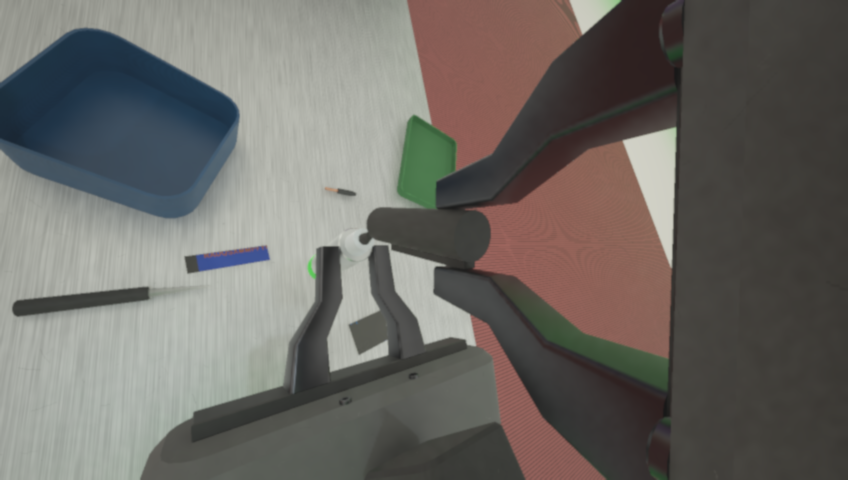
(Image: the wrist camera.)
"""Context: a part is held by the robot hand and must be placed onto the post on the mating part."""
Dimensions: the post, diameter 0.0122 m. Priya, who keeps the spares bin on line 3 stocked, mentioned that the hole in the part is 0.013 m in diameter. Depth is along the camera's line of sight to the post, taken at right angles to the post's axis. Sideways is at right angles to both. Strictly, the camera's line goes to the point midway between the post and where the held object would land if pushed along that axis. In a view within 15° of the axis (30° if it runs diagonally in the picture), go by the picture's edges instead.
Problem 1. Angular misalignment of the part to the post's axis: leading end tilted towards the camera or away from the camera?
Away

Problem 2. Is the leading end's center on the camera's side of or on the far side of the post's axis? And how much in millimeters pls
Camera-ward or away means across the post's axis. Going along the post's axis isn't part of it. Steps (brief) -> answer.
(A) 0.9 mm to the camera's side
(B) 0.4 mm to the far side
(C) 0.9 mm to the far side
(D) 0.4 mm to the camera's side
Leading end at (381, 224), post at (369, 235)
Gap along the axis ≈ 12.1 mm
Pushed straight on, it lands at (369, 232)
Its miss has a component of 1.7 px away from the camera
Scale that way ≈ 1.82 px/mm
Offset = 1.7 / 1.82 = 0.9 mm
Final answer: C

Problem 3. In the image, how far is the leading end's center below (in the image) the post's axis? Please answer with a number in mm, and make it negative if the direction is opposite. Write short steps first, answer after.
Leading end at (381, 224), post at (369, 235)
Gap along the axis ≈ 12.1 mm
Pushed straight on, it lands at (369, 232)
Its miss has a component of 2.5 px up in the image
Scale that way ≈ 2.12 px/mm
Offset = 2.5 / 2.12 = 1.2 mm
Final answer: -1.2

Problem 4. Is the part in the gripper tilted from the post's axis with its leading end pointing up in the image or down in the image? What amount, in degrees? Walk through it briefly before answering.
Leading end at (381, 224)
50 mm back along its center line: (460, 234)
If it were straight, that would be at (457, 172)
The difference has a component of 52.7 px down in the image
At about 3.26 px/mm, that's 52.7 / 3.26 = 16.2 mm
Its tail end leans asin(16.2 / 50) = 19° that way, so its leading end points up in the image
Final answer: Up, 19°
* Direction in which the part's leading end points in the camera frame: [-0.60, -0.11, 0.80]
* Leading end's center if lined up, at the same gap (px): (381, 227)
